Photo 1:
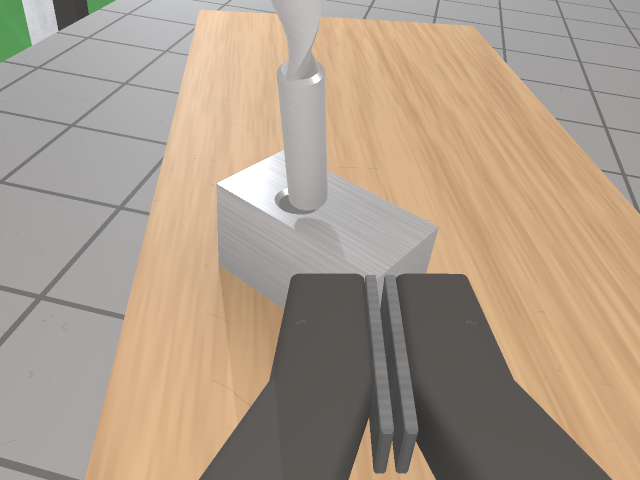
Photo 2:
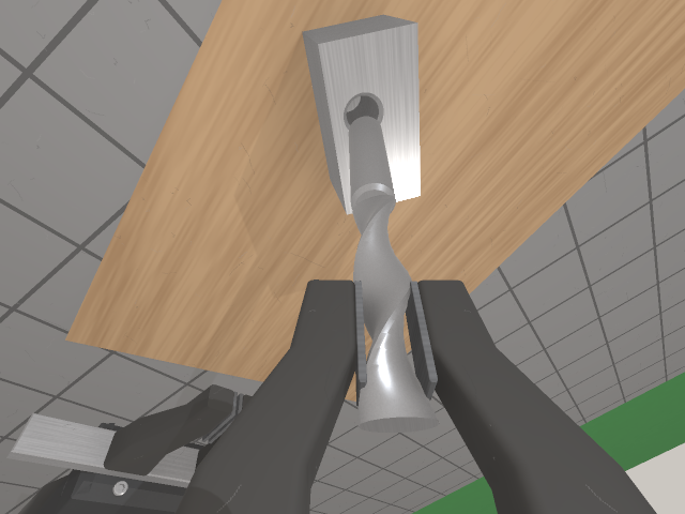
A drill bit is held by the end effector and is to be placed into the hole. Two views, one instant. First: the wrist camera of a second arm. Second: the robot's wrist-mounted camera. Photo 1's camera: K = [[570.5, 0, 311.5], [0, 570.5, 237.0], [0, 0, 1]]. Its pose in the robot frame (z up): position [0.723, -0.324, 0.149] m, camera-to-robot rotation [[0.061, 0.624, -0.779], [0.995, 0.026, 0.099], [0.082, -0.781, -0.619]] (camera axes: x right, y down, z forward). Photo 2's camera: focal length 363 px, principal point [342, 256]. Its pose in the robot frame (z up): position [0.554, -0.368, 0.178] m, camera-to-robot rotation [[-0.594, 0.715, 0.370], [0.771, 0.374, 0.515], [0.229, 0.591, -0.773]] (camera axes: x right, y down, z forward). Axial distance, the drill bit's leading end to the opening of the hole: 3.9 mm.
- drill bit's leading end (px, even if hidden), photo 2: [365, 131]
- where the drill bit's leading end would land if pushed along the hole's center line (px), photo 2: [362, 128]
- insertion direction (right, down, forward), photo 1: [-0.08, 0.78, 0.62]

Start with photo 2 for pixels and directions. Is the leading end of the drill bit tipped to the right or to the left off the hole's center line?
right
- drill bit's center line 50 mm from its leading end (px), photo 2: [373, 204]

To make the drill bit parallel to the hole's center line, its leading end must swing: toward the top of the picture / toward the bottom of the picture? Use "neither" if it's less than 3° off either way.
down

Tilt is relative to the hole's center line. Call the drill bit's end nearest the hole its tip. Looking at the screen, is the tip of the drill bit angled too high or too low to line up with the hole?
Too high
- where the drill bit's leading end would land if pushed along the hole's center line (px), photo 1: [307, 208]

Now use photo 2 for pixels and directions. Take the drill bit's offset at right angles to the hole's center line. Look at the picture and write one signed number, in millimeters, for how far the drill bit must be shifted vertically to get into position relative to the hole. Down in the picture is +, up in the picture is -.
-5 mm
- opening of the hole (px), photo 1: [298, 200]
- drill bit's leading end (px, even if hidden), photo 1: [308, 198]
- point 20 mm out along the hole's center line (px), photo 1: [302, 149]
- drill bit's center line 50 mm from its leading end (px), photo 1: [300, 69]
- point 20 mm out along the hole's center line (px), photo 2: [379, 131]
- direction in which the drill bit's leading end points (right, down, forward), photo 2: [0.00, -0.67, 0.74]
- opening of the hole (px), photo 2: [363, 114]
